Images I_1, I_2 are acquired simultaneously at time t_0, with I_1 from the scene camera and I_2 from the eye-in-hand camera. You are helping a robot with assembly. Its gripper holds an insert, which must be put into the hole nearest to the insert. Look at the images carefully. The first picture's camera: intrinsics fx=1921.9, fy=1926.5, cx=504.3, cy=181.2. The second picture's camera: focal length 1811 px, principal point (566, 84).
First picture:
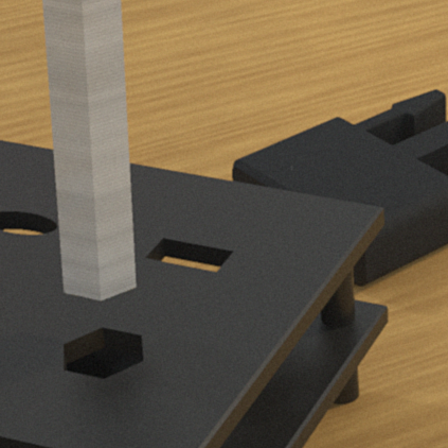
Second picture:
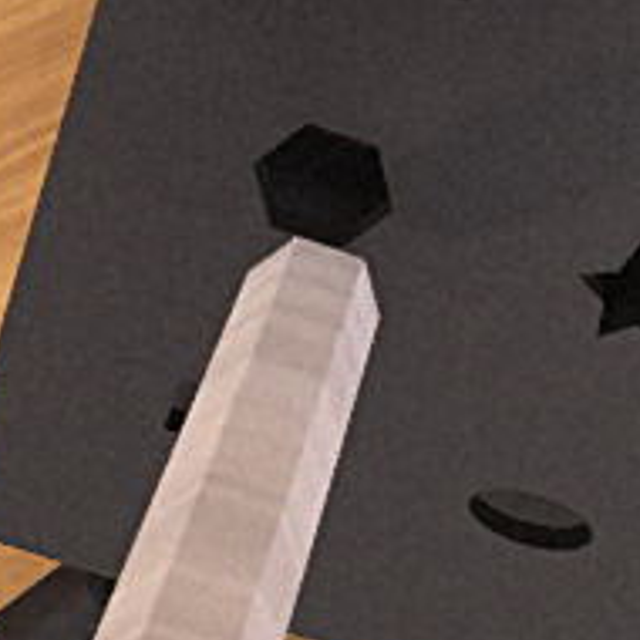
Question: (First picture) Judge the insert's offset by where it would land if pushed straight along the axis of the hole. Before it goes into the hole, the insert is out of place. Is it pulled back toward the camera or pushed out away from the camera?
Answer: Pushed out
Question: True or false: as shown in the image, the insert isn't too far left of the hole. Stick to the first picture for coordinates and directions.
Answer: True
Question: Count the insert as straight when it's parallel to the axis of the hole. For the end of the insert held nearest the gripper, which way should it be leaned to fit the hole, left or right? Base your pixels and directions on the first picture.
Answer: left
